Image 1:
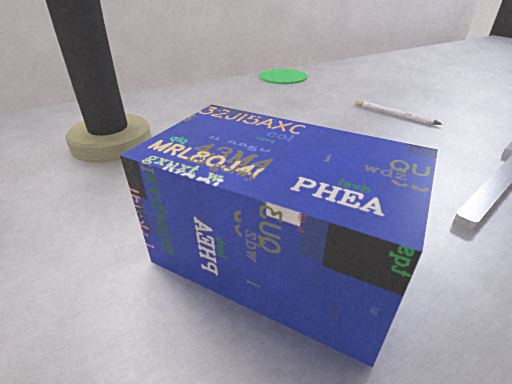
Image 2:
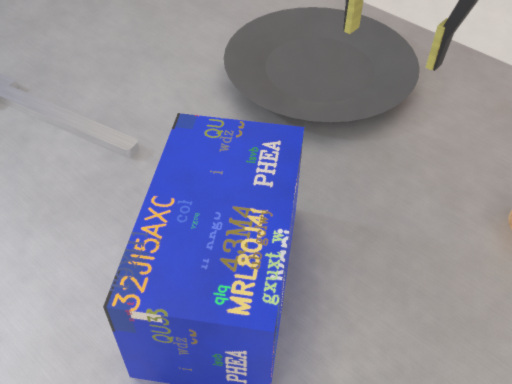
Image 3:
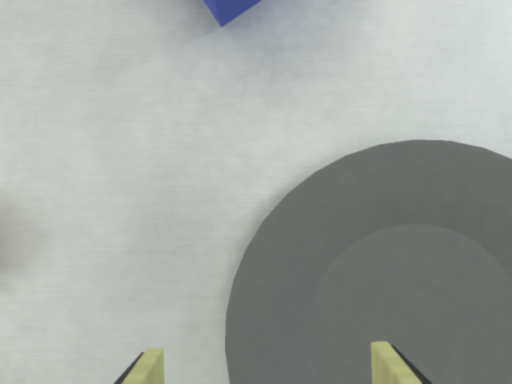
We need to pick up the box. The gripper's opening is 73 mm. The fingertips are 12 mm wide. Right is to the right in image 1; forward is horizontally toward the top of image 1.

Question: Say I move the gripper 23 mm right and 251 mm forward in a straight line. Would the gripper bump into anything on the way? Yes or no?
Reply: No
